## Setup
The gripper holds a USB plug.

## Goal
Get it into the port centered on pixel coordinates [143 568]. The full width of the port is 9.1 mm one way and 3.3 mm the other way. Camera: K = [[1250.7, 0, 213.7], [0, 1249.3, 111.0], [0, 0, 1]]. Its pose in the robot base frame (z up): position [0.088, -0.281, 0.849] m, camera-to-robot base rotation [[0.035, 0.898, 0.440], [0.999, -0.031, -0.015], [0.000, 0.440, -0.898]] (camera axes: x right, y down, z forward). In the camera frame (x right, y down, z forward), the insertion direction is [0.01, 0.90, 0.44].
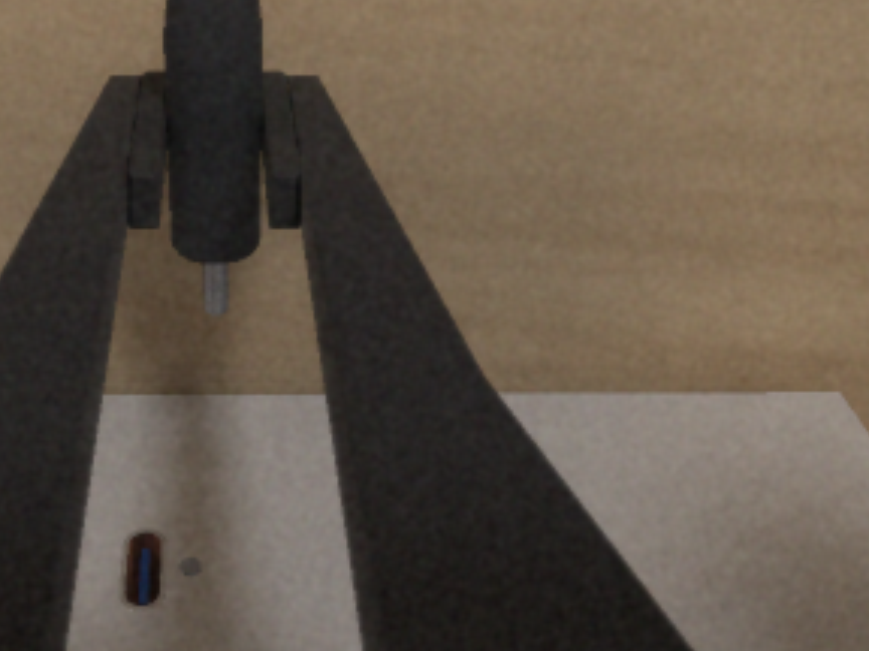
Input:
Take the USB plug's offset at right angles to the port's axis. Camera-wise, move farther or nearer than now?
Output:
Nearer
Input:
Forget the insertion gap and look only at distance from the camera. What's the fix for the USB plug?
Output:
Move it toward the camera.
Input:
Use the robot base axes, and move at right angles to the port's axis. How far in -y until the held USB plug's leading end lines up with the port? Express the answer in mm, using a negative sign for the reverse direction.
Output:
7.0
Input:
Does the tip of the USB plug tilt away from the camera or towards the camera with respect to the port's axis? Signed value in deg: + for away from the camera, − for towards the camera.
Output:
7
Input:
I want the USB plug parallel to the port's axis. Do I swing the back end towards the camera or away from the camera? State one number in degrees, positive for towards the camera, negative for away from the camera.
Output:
-7
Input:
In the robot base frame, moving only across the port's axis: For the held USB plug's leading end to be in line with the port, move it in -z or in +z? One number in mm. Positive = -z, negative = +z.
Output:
-12.8
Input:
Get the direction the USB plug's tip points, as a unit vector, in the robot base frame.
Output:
[0.99, -0.02, -0.12]
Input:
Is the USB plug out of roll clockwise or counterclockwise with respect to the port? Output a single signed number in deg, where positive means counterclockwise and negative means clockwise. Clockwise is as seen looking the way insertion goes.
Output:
0
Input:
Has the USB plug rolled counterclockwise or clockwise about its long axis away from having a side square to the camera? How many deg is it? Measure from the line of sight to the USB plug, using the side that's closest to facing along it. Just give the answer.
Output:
0 degrees
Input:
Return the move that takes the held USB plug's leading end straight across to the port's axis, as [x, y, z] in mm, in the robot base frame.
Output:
[-0.2, -7.0, 12.8]
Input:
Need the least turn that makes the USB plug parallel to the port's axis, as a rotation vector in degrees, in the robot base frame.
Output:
[0, -7, 0]
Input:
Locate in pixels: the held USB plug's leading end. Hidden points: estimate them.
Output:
(216, 287)
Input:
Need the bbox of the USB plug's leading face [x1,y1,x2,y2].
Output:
[203, 259, 229, 316]
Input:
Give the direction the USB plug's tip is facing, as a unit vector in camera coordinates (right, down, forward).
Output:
[0.01, 0.84, 0.54]
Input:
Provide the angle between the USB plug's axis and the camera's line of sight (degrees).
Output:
49
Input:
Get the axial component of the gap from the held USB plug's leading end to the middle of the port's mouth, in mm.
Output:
23.1
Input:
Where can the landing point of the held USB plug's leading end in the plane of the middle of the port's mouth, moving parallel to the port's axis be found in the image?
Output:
(217, 473)
